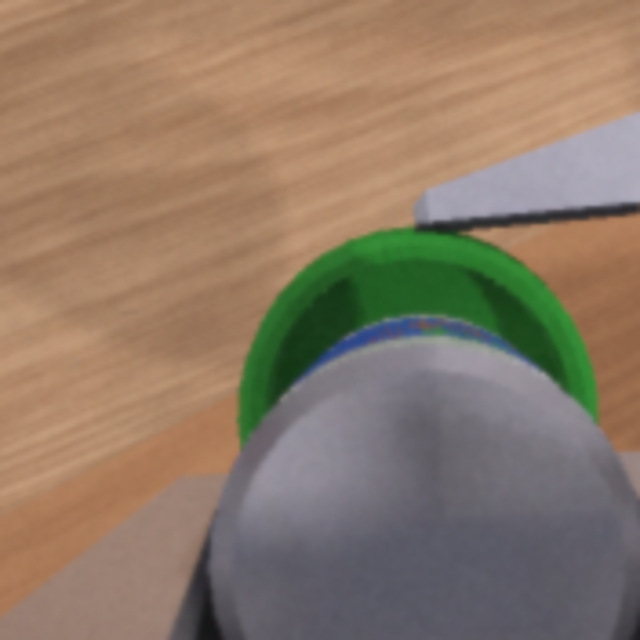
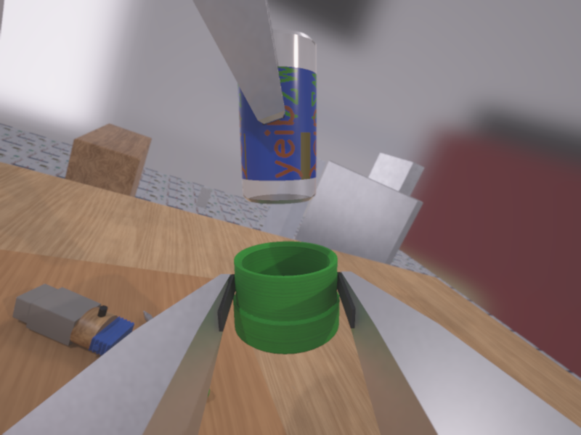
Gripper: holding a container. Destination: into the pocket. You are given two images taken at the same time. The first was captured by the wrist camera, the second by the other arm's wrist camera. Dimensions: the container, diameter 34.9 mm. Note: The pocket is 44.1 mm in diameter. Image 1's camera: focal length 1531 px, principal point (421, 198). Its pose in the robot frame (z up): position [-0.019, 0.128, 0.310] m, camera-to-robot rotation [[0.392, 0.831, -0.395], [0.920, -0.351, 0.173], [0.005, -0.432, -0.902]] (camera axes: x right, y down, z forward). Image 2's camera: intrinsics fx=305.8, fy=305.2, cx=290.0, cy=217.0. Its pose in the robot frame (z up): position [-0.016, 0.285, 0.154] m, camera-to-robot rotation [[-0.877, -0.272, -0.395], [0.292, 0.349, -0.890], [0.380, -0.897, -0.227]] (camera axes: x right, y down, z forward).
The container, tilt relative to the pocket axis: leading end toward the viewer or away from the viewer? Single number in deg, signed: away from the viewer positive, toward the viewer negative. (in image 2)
0
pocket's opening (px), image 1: (418, 412)
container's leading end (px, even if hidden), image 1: (422, 455)
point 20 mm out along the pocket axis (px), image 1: (419, 427)
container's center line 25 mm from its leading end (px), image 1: (424, 485)
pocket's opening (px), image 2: (285, 256)
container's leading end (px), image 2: (279, 198)
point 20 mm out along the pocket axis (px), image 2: (285, 217)
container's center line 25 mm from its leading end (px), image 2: (278, 145)
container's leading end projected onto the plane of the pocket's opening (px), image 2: (281, 256)
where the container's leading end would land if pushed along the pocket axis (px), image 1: (419, 429)
